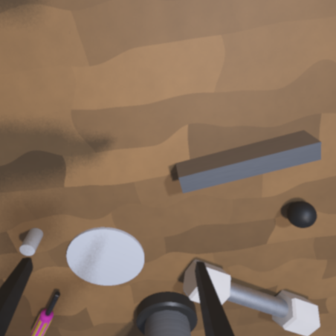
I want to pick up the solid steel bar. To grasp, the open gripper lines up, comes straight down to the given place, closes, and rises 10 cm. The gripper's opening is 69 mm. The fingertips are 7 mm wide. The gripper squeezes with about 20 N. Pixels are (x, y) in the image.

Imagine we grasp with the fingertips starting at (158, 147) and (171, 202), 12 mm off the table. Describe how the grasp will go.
The fingers miss it, and close on air.
